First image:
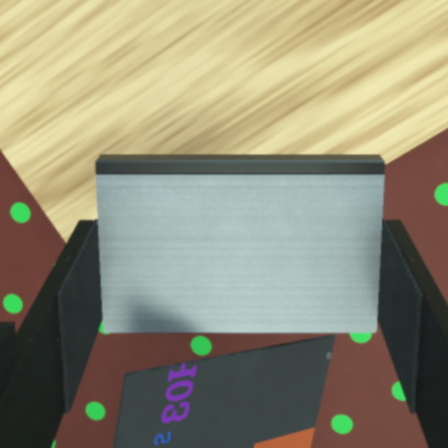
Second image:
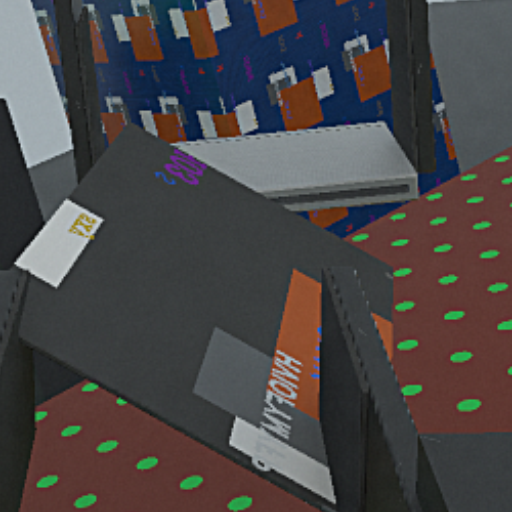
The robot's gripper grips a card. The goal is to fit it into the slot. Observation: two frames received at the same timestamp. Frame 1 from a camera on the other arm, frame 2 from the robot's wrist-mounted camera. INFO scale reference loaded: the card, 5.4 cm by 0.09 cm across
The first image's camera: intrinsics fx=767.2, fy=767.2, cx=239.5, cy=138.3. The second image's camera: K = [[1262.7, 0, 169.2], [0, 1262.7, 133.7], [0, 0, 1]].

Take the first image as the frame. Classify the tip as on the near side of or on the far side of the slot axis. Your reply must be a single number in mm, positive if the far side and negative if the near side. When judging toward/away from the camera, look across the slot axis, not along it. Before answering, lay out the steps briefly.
The first image: tip at (239, 352), slot at (239, 327)
The second image: tip at (259, 195), slot at (259, 203)
Let g be the gap along the axis, d the offset away from the first image's camera, and s the offset to the right in the first image
s ≈ 0.0 mm
In the first image it looks 5.0 mm out along the axis: 0.88 g - 0.48 d = 5.0
In the second image it looks -1.3 mm out along the axis: 0.32 g + 0.94 d + 0.11 s = -1.3
Solving: g = 4.2 mm, d = -2.8 mm
Answer: -2.8
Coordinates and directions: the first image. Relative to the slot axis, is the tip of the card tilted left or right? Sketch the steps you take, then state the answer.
Tip at (239, 352)
20 mm back along its center line: (224, 432)
If it were straight, that would be at (239, 433)
The difference has a component of 15.7 px left
At about 4.54 px/mm, that's 15.7 / 4.54 = 3.5 mm
Its rear end leans asin(3.5 / 20) = 10° that way, so its tip points right
Answer: right
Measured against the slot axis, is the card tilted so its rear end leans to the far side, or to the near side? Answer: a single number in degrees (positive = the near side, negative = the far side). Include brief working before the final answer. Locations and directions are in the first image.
Tip at (239, 352)
20 mm back along its center line: (224, 432)
If it were straight, that would be at (239, 433)
The difference has a component of 0.6 px to the near side
At about 2.84 px/mm, that's 0.6 / 2.84 = 0.2 mm
Its rear end leans asin(0.2 / 20) = 1° that way, so its tip points to the far side
Answer: 1
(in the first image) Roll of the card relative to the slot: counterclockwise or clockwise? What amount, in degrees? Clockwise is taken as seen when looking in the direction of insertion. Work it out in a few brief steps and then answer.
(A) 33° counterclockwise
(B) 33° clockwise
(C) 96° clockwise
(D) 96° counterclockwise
Across its tip, its midline runs from (131, 372) to (330, 335)
Matched to the slot, that would run from (121, 333) to (357, 370)
So it's rolled about 33° clockwise
Answer: B
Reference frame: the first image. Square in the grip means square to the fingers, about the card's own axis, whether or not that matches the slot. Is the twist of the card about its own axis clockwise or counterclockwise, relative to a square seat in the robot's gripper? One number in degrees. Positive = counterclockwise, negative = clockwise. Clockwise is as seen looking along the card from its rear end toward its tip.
-28
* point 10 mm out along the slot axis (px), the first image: (239, 369)
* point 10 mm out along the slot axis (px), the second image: (263, 221)
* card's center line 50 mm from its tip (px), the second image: (222, 305)
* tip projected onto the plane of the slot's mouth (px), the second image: (258, 188)
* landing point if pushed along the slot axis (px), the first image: (239, 334)
